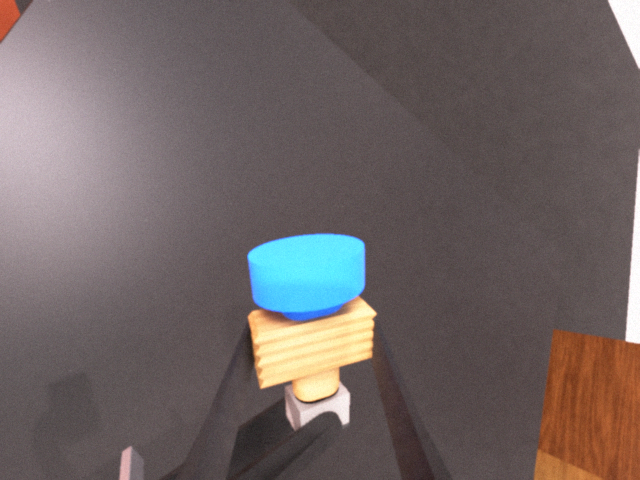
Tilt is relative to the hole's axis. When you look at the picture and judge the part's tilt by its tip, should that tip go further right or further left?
The tip should go further left.
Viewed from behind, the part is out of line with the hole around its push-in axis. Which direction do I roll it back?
Counterclockwise
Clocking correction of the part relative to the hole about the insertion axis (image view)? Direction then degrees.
CCW 8 deg
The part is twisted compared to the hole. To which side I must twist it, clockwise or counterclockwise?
Counterclockwise
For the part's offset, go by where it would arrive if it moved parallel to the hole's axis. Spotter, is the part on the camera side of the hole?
Yes
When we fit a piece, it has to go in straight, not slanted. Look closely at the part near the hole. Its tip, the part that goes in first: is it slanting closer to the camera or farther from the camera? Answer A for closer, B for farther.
B
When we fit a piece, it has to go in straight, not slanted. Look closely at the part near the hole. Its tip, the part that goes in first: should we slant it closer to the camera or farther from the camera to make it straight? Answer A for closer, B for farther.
A
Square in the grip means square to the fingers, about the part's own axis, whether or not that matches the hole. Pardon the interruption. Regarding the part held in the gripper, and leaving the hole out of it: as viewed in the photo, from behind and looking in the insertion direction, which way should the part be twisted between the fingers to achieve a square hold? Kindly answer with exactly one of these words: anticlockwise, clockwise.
clockwise
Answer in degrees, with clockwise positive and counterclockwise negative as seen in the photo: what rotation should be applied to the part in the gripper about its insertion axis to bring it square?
+18°
